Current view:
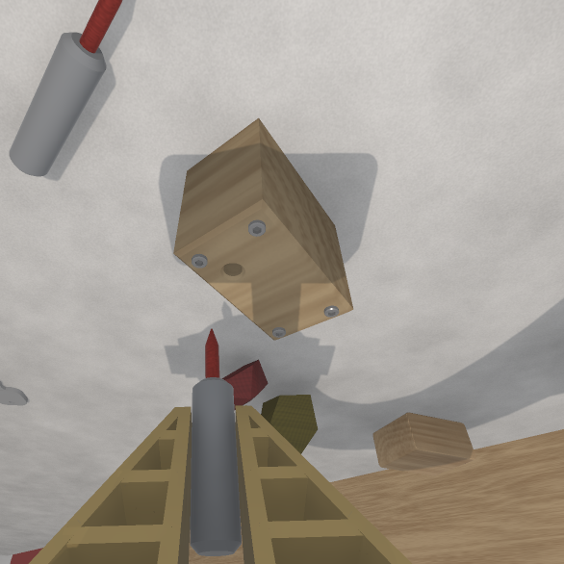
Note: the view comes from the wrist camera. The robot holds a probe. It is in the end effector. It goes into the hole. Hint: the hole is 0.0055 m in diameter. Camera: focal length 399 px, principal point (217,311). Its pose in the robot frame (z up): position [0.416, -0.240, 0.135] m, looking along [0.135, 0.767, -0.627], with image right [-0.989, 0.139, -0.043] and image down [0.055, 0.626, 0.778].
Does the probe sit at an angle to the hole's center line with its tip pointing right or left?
left
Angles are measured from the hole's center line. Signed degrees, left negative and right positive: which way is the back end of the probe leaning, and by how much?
+4°
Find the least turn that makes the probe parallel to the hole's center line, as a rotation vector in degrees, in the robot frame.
[1, 4, 0]
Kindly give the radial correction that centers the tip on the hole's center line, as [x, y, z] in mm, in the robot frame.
[-10.6, -27.6, 0.0]
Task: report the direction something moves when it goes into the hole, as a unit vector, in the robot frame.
[0.00, 0.00, -1.00]
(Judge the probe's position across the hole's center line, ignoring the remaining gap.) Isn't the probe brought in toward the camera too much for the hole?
No
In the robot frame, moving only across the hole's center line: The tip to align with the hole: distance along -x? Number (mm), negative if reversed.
11
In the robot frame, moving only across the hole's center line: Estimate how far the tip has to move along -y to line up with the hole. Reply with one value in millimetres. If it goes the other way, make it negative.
28
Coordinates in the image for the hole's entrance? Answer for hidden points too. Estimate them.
(232,272)
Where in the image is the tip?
(211,329)
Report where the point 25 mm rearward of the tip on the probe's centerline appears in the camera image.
(212,393)
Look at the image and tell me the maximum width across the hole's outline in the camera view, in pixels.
19
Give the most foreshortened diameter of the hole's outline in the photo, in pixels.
13
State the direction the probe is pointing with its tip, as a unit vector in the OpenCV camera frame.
[-0.03, -0.78, 0.62]
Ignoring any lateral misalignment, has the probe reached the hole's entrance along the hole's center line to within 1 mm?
yes
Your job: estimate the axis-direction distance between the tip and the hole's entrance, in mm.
0
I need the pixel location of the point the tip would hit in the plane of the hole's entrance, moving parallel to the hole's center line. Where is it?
(211,328)
